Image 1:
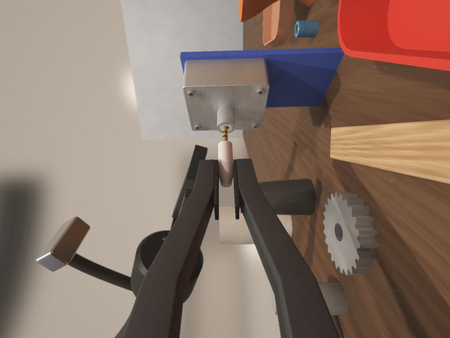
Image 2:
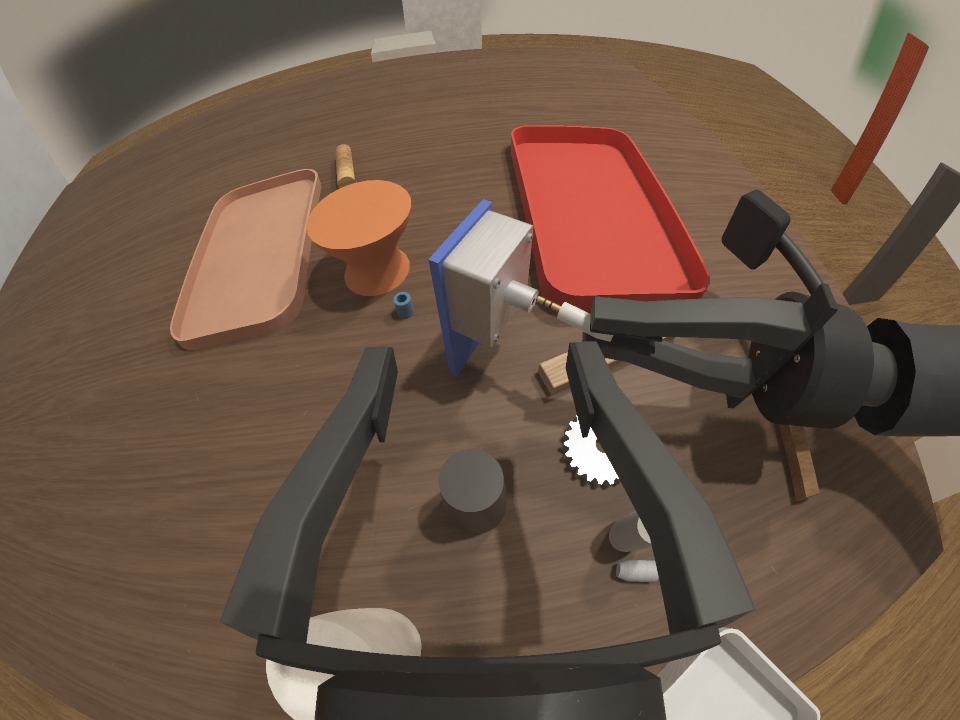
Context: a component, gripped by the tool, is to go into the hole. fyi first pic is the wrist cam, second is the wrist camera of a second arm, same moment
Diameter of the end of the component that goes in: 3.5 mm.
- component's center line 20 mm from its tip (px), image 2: (571, 315)
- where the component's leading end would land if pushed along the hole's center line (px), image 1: (224, 126)
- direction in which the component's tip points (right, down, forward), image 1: [-0.02, -0.90, 0.44]
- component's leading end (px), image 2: (537, 298)
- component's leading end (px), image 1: (224, 127)

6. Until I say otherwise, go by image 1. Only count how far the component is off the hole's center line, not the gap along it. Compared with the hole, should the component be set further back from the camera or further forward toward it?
Further back

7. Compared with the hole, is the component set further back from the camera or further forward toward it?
Further forward
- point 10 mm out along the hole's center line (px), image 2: (550, 309)

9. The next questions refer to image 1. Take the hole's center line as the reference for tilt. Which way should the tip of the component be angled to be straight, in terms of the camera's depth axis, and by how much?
Away from the camera, 3°

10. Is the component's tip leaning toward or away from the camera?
It's leaning toward the camera.
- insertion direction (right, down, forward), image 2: [-0.87, -0.42, 0.27]
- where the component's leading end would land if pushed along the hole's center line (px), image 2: (535, 297)
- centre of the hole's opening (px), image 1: (226, 127)
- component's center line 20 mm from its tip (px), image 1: (225, 152)
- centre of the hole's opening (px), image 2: (533, 301)
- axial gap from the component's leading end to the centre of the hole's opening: 1.1 mm
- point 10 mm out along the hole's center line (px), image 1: (226, 139)
